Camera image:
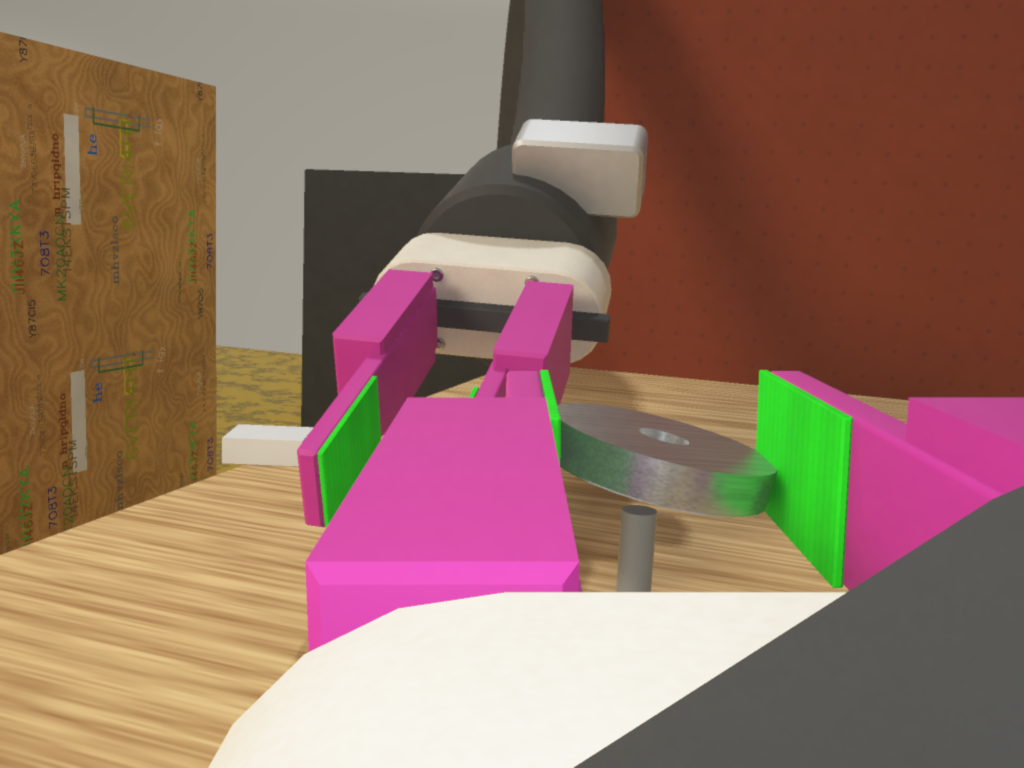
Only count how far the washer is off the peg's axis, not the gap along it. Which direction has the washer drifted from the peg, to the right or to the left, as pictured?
It has drifted to the right.
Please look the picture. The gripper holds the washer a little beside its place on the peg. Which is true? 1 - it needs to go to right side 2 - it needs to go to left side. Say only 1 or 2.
2
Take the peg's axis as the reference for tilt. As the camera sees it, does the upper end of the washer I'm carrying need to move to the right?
No
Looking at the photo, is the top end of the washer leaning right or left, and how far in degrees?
Right, 10°
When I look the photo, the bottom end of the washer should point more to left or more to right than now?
right
